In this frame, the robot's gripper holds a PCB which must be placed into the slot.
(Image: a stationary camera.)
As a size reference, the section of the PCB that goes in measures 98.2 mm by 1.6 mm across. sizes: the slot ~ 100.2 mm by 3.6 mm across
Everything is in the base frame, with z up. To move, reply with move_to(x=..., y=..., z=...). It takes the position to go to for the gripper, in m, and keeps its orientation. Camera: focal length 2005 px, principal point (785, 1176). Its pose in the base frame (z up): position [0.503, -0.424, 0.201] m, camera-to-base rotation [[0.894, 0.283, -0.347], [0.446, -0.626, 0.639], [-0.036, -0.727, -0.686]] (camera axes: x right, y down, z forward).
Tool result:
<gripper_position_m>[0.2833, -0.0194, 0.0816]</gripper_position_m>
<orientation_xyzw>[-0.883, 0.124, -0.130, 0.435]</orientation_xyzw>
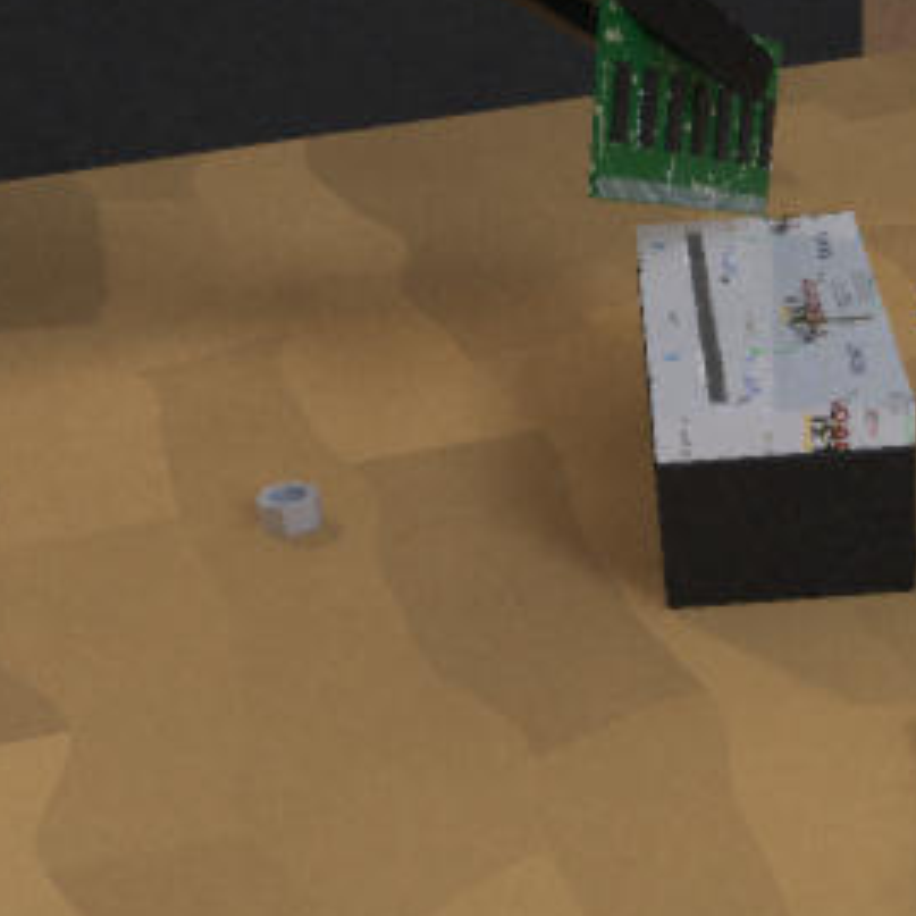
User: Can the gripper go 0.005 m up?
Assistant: move_to(x=0.2833, y=-0.0194, z=0.0866)
